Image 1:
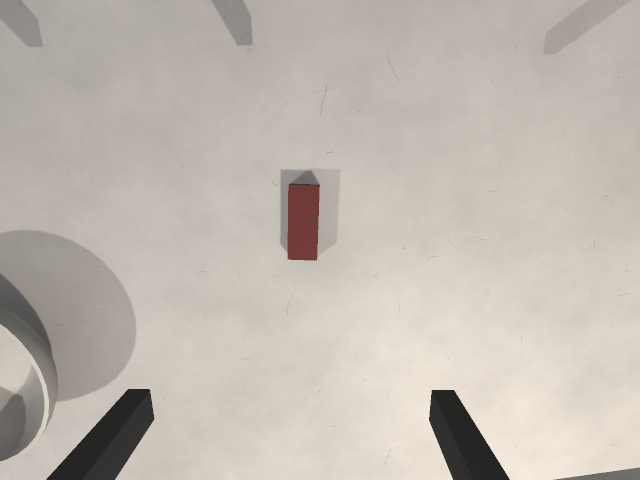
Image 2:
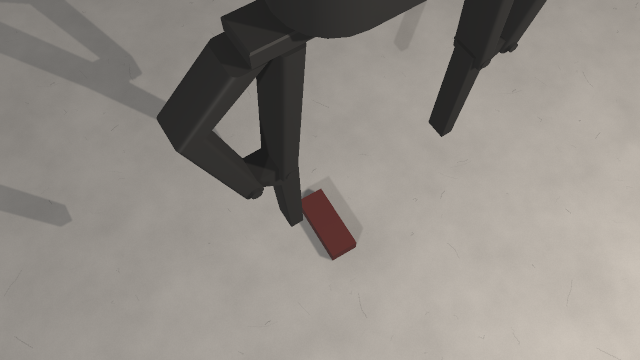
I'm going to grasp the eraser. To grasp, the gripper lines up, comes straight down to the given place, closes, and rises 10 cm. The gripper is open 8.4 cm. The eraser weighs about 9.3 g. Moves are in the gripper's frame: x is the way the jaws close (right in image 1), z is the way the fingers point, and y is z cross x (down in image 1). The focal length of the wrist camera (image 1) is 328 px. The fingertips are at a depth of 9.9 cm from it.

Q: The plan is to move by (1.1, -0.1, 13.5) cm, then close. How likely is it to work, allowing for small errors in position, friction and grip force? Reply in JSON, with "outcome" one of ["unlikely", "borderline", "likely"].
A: {"outcome": "unlikely"}

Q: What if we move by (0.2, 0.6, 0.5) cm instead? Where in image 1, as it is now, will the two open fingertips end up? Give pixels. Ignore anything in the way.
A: (167, 408) and (428, 409)

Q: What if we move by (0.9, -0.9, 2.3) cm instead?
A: (206, 337) and (438, 338)
